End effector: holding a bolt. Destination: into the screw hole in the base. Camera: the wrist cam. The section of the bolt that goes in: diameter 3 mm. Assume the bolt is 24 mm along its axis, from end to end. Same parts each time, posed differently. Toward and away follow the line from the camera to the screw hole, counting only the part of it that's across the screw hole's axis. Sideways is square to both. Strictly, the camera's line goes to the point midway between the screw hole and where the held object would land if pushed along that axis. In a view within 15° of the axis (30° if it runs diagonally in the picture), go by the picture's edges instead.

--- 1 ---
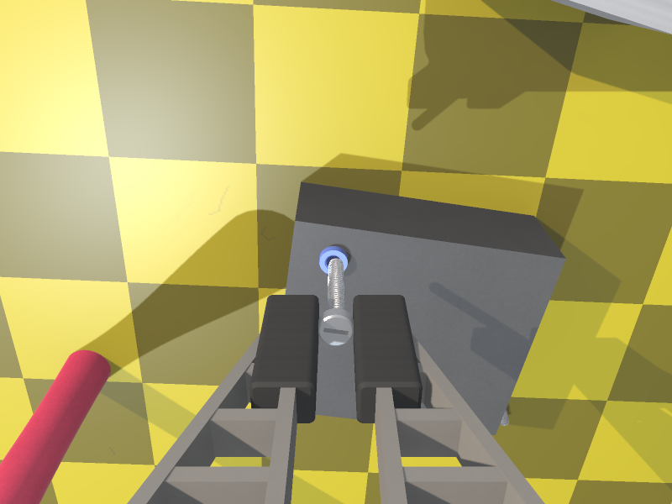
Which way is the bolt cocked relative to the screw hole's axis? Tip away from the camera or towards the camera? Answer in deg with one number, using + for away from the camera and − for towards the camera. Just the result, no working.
4
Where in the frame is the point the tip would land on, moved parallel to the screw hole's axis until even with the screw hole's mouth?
(336, 223)

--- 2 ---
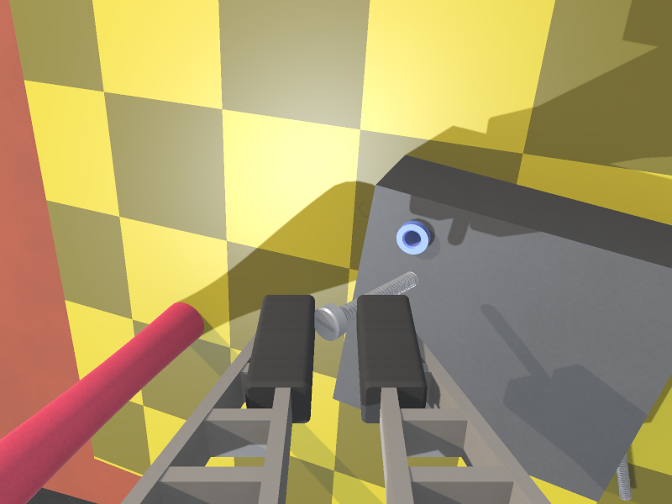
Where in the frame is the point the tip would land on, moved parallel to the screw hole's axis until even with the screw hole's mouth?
(424, 256)

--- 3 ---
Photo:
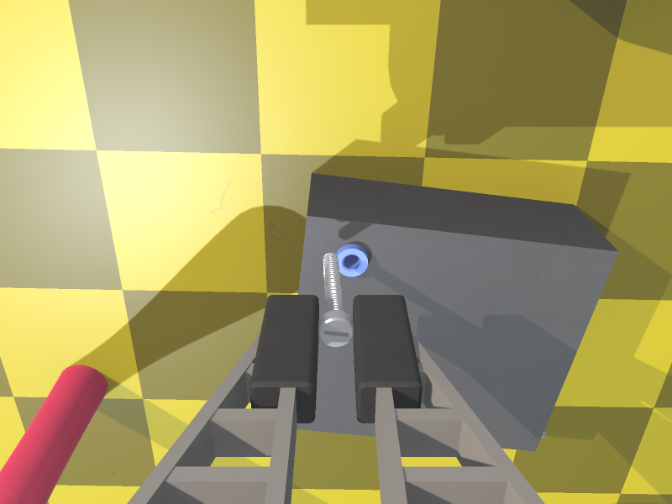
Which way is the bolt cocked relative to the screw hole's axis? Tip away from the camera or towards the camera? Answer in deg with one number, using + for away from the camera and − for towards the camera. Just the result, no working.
0
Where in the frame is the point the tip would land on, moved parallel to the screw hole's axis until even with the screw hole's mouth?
(330, 247)

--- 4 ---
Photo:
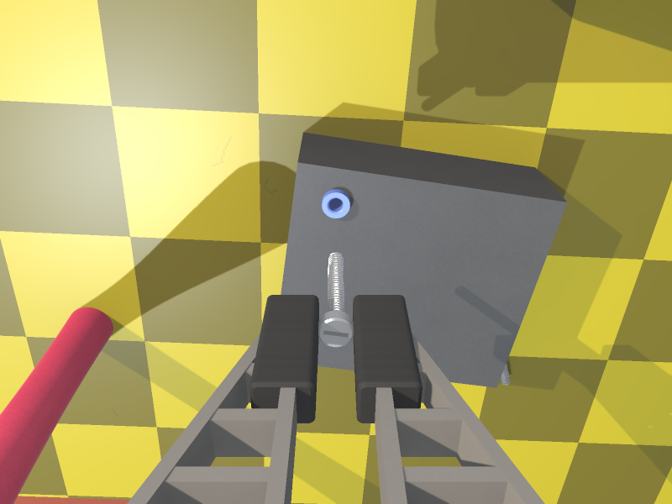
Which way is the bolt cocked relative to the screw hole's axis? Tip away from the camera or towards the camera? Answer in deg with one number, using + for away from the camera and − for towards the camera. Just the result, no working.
0
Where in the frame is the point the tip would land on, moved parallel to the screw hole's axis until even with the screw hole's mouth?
(335, 205)

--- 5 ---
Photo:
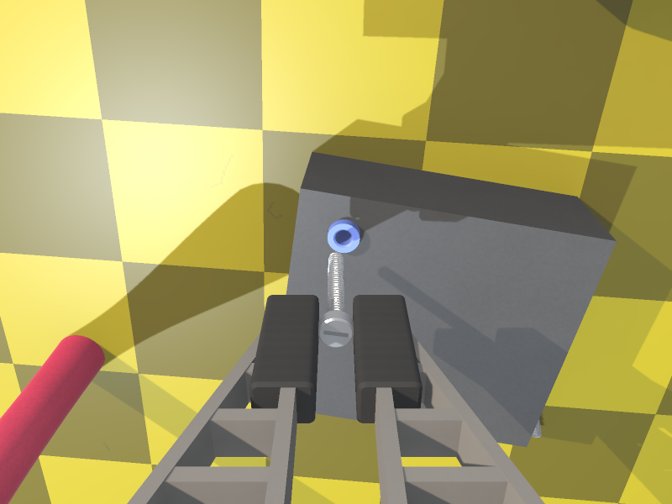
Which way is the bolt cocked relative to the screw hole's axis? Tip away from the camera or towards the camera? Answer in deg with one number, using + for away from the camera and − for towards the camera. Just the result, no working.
-1
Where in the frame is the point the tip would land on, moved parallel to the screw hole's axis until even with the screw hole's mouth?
(337, 243)

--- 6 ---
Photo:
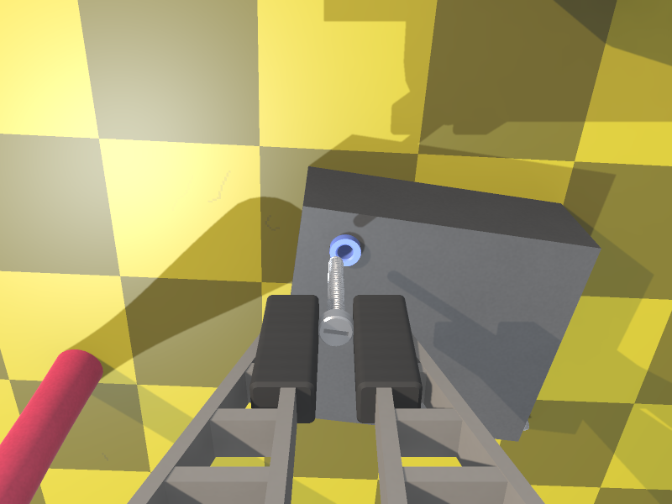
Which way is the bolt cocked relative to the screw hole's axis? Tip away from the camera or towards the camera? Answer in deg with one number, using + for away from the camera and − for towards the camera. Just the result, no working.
3
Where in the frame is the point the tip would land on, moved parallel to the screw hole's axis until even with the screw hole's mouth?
(336, 241)

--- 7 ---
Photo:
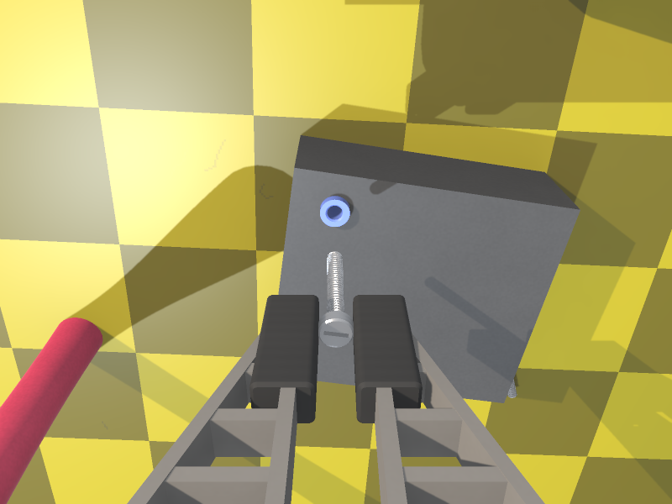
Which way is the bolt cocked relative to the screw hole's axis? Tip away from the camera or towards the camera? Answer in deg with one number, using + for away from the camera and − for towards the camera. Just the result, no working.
-1
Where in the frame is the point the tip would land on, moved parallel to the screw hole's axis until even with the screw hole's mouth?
(335, 218)

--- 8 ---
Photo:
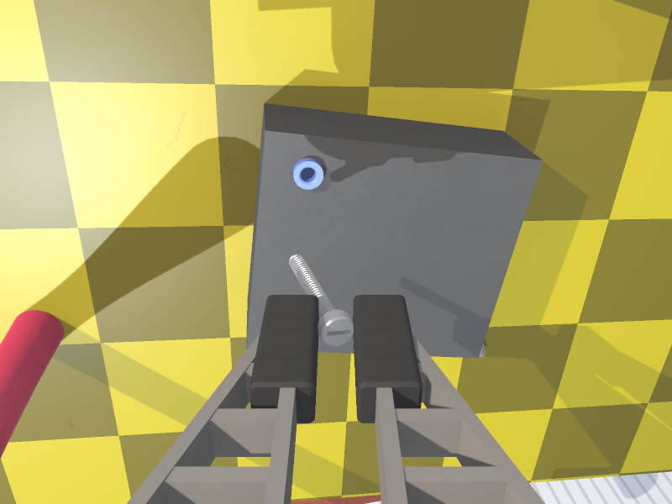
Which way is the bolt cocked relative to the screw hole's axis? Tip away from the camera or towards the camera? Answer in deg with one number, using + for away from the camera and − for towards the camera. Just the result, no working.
-2
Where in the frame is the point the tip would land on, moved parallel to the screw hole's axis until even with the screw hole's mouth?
(290, 213)
